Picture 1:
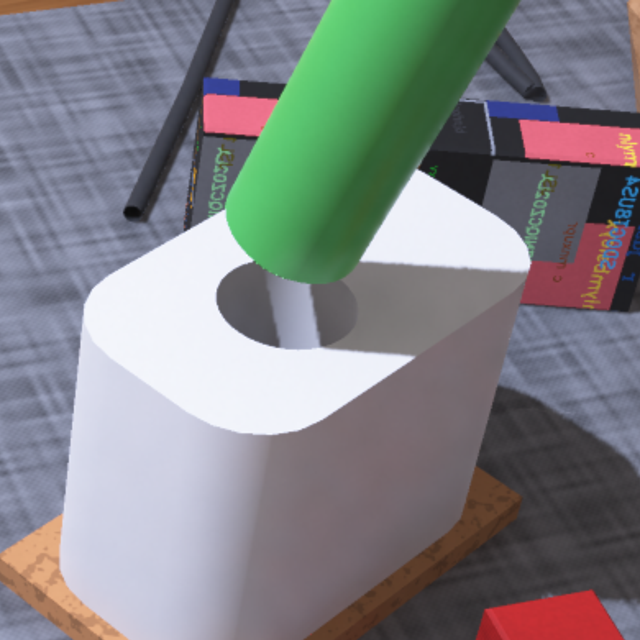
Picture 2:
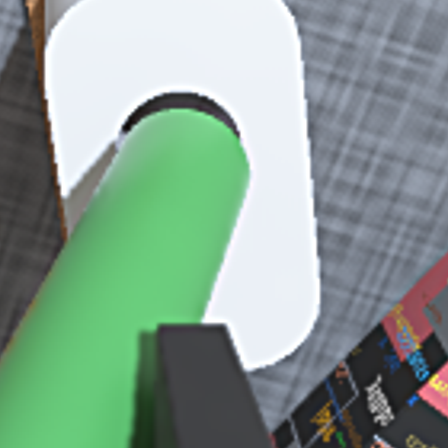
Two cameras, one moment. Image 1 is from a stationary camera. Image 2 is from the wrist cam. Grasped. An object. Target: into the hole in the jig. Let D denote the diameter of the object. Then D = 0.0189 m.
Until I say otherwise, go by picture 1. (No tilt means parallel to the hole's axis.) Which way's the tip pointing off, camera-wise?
Away from the camera.
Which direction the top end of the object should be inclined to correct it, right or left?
It should be inclined to the left.
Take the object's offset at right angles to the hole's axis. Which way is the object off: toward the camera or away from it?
Toward the camera, 2 mm.
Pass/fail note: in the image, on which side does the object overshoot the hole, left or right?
Left
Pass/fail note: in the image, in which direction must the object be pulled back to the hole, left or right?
Right
